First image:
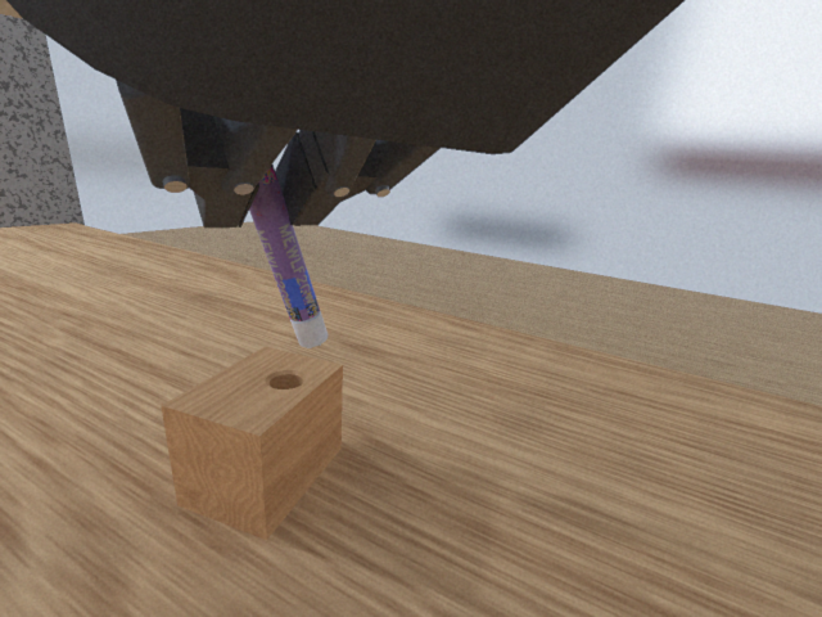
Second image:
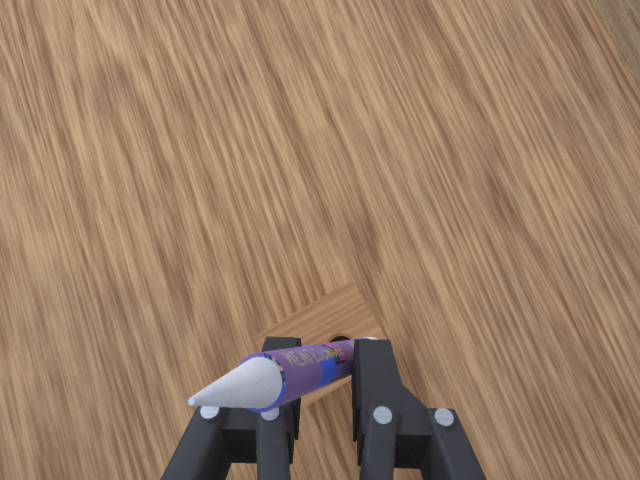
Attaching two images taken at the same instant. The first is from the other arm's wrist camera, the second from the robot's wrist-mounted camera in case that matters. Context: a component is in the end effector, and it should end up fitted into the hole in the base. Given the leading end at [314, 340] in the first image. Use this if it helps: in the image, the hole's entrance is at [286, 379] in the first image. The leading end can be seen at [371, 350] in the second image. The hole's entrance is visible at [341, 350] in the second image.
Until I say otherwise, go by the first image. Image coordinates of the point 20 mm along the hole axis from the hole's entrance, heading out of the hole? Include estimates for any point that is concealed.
[284, 331]

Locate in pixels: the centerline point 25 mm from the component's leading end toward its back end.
[294, 285]

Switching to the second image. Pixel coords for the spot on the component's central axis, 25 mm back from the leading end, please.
[357, 354]

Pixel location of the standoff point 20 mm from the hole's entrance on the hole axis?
[342, 353]

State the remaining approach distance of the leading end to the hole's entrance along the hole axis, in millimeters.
13 mm

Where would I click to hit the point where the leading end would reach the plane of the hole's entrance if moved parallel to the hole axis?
[368, 348]

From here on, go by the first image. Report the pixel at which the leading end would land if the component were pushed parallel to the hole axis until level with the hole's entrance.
[314, 370]

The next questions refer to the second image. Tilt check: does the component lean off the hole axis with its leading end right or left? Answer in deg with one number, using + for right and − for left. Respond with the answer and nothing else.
18

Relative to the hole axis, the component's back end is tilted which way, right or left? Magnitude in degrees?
18° left

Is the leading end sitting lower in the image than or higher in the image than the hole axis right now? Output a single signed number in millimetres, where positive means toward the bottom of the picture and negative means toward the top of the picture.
-1

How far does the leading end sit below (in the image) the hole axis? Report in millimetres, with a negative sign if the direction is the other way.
-1

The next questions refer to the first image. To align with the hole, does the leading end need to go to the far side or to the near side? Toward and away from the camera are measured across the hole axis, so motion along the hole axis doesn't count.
Near side
